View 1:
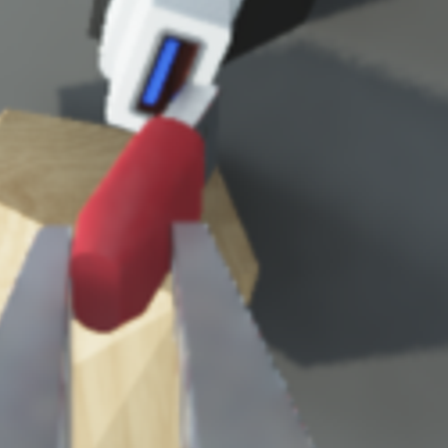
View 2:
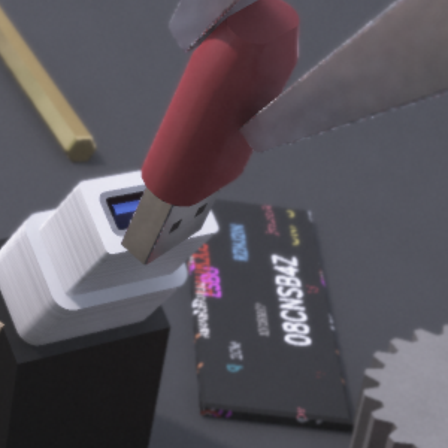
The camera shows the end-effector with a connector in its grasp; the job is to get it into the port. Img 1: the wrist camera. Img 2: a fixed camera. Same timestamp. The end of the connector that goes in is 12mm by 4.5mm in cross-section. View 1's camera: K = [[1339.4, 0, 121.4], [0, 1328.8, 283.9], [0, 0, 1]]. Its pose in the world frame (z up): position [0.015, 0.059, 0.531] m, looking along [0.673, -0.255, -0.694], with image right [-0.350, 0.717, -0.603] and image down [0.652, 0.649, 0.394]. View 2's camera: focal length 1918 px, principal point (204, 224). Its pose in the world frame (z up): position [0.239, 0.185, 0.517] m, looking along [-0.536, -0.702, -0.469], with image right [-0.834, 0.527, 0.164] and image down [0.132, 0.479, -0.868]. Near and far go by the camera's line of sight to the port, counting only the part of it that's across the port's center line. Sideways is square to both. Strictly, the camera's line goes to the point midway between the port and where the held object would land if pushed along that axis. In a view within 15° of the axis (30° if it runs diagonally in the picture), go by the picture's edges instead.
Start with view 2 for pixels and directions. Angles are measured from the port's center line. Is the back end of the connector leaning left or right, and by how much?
Left, 15°
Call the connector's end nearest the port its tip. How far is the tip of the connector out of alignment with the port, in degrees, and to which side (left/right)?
15 degrees, right
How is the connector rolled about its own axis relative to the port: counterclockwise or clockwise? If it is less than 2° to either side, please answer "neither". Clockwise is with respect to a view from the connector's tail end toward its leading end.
Counterclockwise
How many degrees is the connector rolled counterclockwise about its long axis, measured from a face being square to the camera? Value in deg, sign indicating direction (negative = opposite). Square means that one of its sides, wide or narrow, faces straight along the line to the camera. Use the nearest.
-23
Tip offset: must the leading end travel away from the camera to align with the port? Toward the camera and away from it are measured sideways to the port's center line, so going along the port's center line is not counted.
Yes
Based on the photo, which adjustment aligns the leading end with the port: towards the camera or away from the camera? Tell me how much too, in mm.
Away, 5.3 mm
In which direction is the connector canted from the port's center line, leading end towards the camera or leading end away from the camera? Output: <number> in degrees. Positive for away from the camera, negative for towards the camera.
-7
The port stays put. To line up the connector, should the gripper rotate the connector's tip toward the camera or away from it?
Rotate the tip 7° away from the camera.
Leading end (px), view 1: (201, 125)
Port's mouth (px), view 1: (166, 77)
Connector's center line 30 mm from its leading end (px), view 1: (119, 255)
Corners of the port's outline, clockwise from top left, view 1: (164, 32), (201, 44), (169, 121), (133, 110)
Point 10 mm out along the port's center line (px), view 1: (162, 123)
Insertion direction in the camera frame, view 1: [0.08, -0.67, 0.74]
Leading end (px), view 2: (160, 237)
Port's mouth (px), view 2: (149, 207)
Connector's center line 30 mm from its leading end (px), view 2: (241, 66)
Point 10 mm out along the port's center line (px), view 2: (184, 171)
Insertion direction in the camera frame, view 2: [-0.47, 0.45, 0.76]
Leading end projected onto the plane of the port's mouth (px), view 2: (148, 249)
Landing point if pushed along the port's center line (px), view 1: (202, 109)
